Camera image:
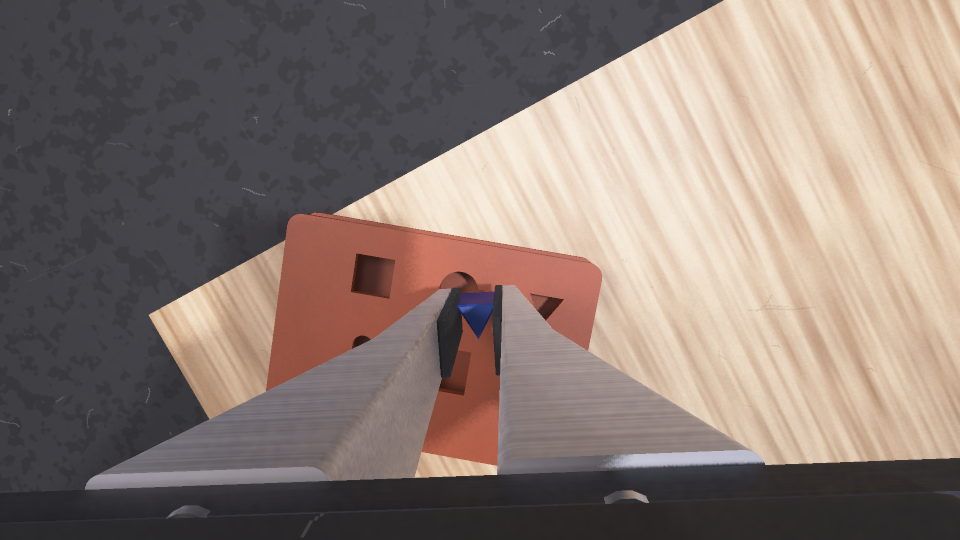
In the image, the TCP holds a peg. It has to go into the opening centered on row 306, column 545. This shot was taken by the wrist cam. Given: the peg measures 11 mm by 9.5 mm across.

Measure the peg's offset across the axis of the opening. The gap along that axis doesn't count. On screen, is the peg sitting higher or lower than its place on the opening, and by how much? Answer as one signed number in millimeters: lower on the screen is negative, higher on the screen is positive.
+2.0 mm
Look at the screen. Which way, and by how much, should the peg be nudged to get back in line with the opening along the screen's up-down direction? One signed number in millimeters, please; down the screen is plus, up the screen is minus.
+2.0 mm
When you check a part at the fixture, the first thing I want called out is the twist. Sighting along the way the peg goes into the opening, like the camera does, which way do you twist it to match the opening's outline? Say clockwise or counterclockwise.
clockwise
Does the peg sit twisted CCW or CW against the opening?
It sits twisted 13.3° CCW.
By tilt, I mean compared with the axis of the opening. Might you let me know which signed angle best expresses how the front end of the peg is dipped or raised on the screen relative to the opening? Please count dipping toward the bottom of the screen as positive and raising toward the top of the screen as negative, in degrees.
+3.9°
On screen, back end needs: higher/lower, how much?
Lower, 3.9°
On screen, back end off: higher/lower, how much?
Higher, 3.9°
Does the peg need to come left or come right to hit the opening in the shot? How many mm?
Right, 21.7 mm
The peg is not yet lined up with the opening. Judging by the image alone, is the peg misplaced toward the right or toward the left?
Toward the left
